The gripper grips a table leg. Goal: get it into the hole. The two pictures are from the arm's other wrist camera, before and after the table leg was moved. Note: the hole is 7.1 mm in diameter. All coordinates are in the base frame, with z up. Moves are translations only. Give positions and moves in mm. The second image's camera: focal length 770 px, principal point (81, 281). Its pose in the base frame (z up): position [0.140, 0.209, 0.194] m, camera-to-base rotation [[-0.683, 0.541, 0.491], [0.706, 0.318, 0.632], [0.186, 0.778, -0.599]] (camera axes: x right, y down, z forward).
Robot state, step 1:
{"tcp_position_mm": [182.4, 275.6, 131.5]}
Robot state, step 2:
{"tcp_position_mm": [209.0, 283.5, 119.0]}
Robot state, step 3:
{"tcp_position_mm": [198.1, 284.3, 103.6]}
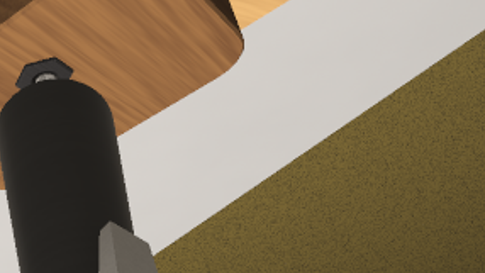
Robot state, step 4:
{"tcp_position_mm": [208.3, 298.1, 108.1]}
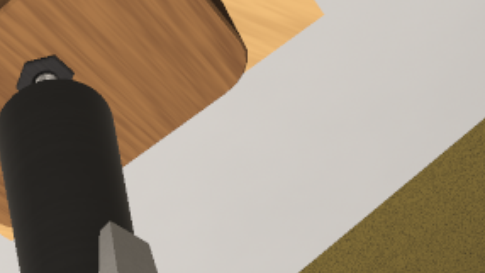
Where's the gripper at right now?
[208.3, 298.1, 108.1]

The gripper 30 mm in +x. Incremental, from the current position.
[30.0, 0.0, 0.0]

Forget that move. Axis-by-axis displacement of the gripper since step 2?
[-0.7, 14.6, -10.9]
